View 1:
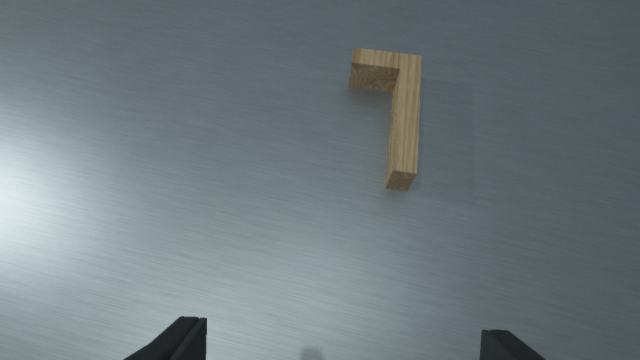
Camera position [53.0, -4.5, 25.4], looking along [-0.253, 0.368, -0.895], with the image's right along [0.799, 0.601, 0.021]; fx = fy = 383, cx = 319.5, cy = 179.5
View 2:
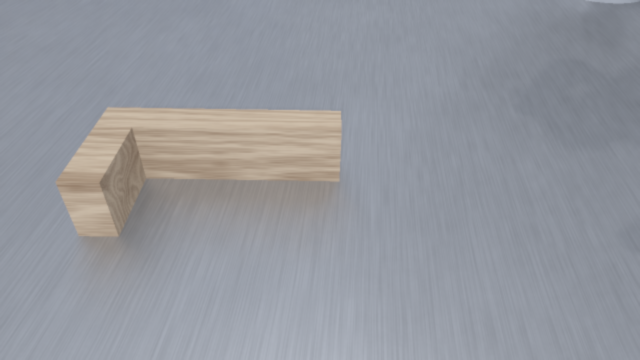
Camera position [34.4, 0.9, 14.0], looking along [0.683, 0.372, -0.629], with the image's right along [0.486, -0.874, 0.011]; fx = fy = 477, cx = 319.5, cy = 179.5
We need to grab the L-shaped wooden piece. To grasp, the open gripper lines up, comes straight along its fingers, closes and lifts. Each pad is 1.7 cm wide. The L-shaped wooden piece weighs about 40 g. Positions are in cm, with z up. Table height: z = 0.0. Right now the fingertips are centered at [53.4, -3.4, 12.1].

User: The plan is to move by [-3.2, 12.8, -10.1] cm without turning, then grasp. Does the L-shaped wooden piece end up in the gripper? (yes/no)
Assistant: yes

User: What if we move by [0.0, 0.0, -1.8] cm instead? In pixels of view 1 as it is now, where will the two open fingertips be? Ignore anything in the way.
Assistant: [218, 345] and [459, 356]

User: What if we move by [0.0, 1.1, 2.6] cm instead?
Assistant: [212, 300] and [535, 314]

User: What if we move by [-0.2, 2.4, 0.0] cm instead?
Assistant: [252, 279] and [505, 290]

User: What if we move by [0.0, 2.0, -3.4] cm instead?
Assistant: [261, 305] and [469, 314]
